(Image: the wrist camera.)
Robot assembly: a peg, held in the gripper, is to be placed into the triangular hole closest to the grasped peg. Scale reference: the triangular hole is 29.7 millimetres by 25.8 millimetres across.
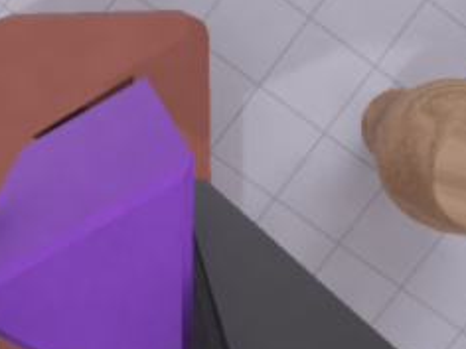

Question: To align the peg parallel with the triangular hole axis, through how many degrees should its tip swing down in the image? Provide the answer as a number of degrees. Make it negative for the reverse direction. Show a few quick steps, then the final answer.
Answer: Tip at (104, 147)
50 mm back along its center line: (106, 204)
If it were straight, that would be at (100, 214)
The difference has a component of 9.7 px up in the image
At about 6.77 px/mm, that's 9.7 / 6.77 = 1.4 mm
Its rear end leans asin(1.4 / 50) = 2° that way, so its tip points down in the image
Answer: -2

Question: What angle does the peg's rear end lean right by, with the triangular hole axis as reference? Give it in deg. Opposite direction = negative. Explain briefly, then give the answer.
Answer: Tip at (104, 147)
50 mm back along its center line: (106, 204)
If it were straight, that would be at (100, 214)
The difference has a component of 5.3 px right
At about 7.0 px/mm, that's 5.3 / 7.0 = 0.8 mm
Its rear end leans asin(0.8 / 50) = 1° that way, so its tip points left
Answer: 1

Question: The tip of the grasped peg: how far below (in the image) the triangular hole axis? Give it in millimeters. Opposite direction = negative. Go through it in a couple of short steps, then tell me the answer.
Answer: Tip at (104, 147), triangular hole at (100, 134)
Gap along the axis ≈ 43.1 mm
Pushed straight in, it lands at (106, 113)
Its miss has a component of 21.2 px up in the image
Scale that way ≈ 3.96 px/mm
Offset = 21.2 / 3.96 = 5.4 mm
Answer: -5.4
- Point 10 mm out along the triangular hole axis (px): (99, 142)
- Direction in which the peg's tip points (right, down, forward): [-0.05, -0.13, 0.99]
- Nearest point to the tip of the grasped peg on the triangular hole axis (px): (96, 173)
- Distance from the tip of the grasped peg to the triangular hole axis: 5.6 mm
